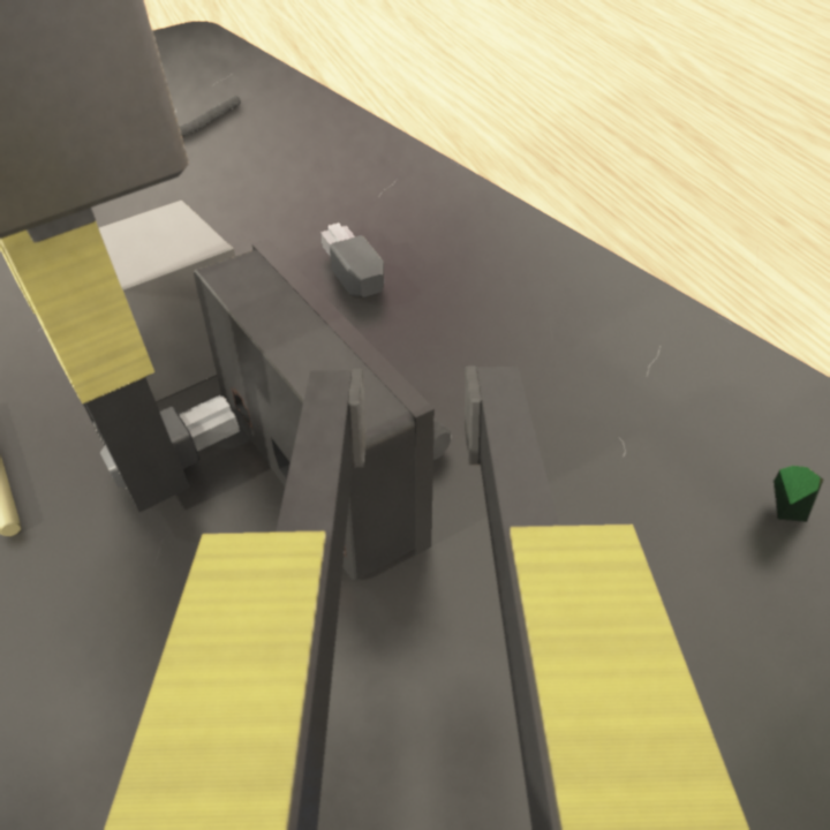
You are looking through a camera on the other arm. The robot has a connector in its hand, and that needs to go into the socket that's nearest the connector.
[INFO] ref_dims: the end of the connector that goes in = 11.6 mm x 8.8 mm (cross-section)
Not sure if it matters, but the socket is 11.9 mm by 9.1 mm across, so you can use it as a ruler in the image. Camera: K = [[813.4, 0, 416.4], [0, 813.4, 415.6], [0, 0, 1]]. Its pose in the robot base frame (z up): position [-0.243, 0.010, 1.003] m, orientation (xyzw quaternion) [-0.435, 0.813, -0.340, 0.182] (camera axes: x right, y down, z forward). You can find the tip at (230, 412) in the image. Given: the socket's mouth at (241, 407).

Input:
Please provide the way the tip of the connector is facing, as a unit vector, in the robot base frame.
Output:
[0.00, -1.00, 0.06]

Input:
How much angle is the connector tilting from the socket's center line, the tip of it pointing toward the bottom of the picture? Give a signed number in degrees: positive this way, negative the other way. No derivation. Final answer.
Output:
-2

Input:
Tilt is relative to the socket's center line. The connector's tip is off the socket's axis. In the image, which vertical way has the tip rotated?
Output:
Up

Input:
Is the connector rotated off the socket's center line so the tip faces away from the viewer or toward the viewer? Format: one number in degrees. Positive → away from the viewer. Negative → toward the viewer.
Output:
-2

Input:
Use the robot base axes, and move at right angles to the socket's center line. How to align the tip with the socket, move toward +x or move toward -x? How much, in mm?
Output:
+x, 0.1 mm

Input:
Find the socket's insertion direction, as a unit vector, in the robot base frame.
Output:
[0.00, -1.00, 0.00]

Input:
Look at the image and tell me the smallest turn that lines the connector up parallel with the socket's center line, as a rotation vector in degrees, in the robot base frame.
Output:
[3, 0, 0]

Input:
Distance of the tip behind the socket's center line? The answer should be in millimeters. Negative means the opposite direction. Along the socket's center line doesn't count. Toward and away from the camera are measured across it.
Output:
0.0

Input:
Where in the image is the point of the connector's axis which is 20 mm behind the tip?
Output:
(172, 440)

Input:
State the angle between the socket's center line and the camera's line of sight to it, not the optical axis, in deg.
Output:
78°

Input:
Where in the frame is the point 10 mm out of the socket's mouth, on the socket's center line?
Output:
(213, 420)

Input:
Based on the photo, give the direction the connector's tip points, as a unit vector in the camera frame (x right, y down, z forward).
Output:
[0.83, -0.43, 0.35]

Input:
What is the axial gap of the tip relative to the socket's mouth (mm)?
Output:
4.1 mm

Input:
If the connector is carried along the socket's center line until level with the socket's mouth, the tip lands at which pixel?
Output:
(241, 408)
